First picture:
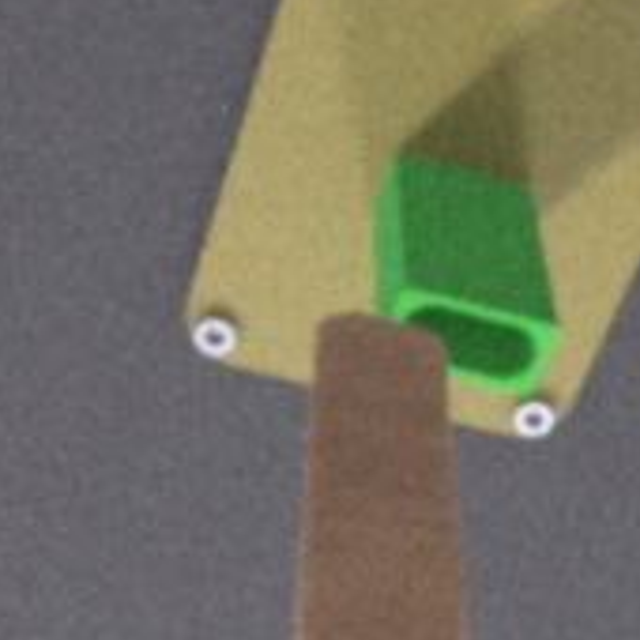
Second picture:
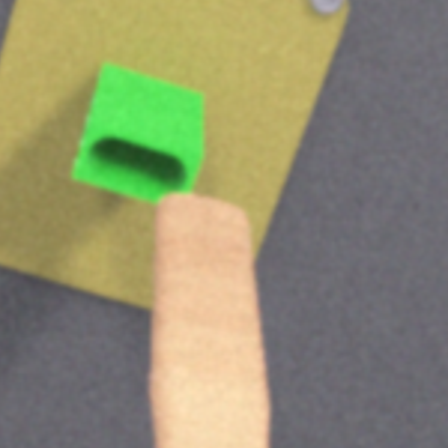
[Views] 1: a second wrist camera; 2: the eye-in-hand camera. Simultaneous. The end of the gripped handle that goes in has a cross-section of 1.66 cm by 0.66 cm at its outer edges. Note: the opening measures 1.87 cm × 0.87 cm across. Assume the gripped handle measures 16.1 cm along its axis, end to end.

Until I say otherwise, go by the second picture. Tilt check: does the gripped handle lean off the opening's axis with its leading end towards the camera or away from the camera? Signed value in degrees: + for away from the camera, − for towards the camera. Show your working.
If it were straight, the gripped handle would be seen about 22° from end-on
It's seen about 26° from end-on
Its tail end leans 26 - 22 = 4° away from the camera, so its leading end points towards the camera
=> -4
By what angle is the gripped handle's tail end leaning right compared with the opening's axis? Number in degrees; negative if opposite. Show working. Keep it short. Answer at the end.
Leading end at (201, 206)
50 mm back along its center line: (208, 359)
If it were straight, that would be at (201, 334)
The difference has a component of 8.6 px right
At about 6.91 px/mm, that's 8.6 / 6.91 = 1.2 mm
Its tail end leans asin(1.2 / 50) = 1° that way, so its leading end points left
=> 1
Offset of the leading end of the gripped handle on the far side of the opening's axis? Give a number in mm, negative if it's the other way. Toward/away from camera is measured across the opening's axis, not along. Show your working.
The second picture: leading end at (201, 206), opening at (137, 167)
The first picture: leading end at (379, 330), opening at (468, 342)
Let g be the gap along the axis, d the offset away from the second picture's camera, and s the offset to the right in the second picture
s ≈ 12.0 mm
In the second picture it looks 5.5 mm out along the axis: 0.34 g + 0.94 d - 0.07 s = 5.5
In the first picture it looks -2.9 mm out along the axis: 0.55 g - 0.82 d - 0.16 s = -2.9
Solving: g = 5.4 mm, d = 4.8 mm
=> 4.8
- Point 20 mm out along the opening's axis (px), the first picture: (479, 433)
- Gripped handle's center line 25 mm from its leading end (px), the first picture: (380, 433)
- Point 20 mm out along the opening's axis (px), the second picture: (131, 207)
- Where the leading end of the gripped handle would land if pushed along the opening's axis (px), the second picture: (201, 196)
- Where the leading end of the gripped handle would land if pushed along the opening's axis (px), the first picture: (379, 307)
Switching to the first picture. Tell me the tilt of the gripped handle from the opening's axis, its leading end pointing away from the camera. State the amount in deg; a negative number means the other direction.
5
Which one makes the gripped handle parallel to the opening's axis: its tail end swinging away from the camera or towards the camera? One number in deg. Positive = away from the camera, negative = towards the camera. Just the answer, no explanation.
5
